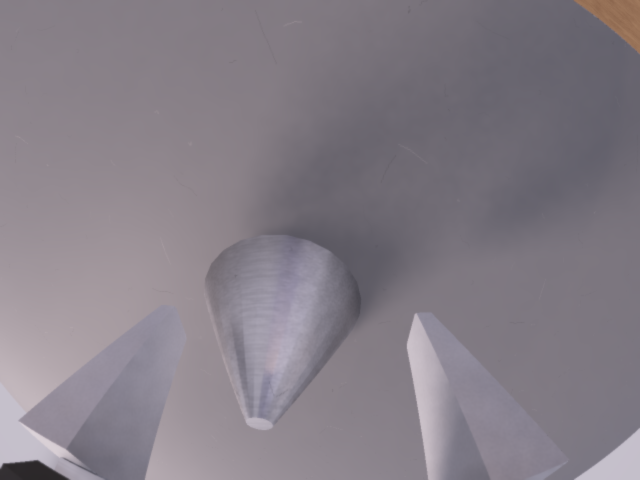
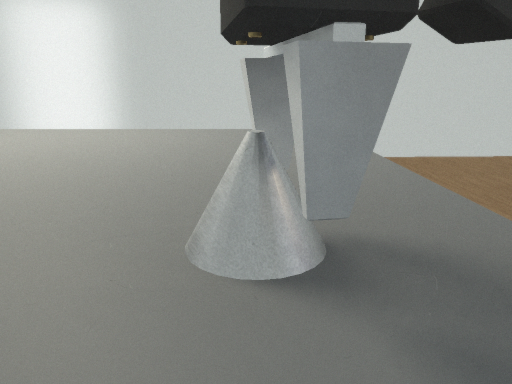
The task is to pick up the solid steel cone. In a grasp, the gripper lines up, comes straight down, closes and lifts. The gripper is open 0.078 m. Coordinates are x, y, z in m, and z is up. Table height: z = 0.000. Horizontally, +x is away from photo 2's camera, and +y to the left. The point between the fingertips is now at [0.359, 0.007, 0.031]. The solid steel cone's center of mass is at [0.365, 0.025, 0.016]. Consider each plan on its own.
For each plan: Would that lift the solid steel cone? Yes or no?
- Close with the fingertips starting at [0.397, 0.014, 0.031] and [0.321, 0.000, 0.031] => No
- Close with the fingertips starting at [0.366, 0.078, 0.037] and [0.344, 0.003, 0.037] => No
